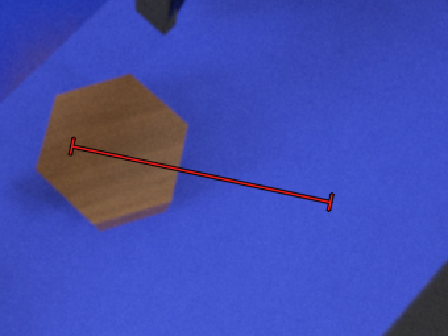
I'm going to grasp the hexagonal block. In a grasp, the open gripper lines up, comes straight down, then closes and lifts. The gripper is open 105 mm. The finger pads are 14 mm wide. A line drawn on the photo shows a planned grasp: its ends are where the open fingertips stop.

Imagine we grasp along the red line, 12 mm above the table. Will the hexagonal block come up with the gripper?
No
